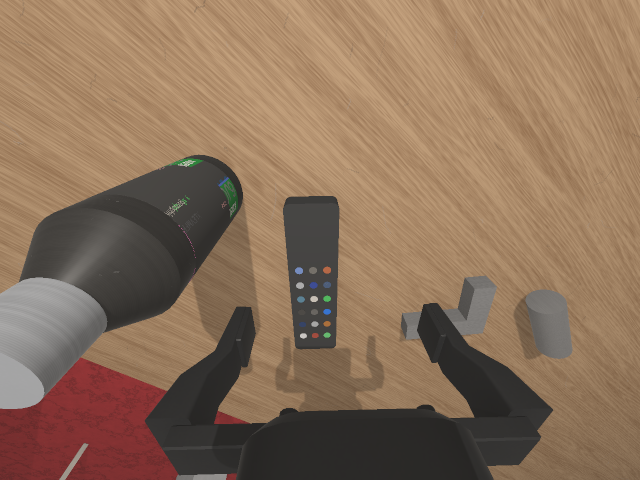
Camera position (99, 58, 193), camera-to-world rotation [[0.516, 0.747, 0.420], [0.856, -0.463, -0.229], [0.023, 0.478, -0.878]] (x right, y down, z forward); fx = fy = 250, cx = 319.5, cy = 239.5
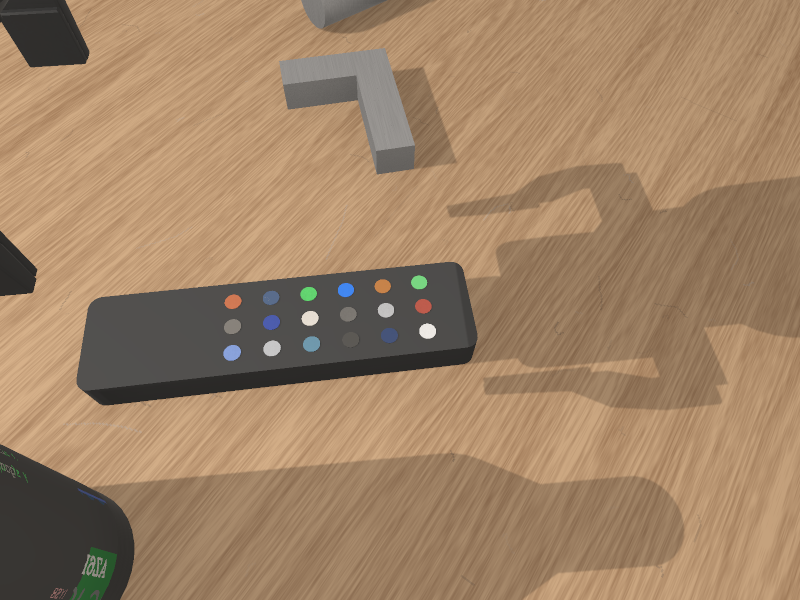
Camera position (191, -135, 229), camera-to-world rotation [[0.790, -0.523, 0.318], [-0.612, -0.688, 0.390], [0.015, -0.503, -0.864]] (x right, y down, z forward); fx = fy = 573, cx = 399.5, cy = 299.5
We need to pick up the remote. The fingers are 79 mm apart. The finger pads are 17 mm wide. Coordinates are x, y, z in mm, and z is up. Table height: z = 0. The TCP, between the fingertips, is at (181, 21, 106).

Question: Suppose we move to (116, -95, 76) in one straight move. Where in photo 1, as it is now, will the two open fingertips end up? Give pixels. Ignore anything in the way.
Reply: (35, 288) and (173, 286)

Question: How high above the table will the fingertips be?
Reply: 76 mm

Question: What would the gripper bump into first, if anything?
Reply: The bottle

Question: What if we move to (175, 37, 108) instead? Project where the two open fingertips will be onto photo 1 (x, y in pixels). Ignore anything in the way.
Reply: (273, 300) and (450, 297)

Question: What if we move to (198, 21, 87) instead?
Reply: (279, 311) and (416, 309)

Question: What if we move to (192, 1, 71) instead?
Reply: (251, 300) and (375, 298)

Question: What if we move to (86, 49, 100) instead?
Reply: (140, 81) and (392, 81)
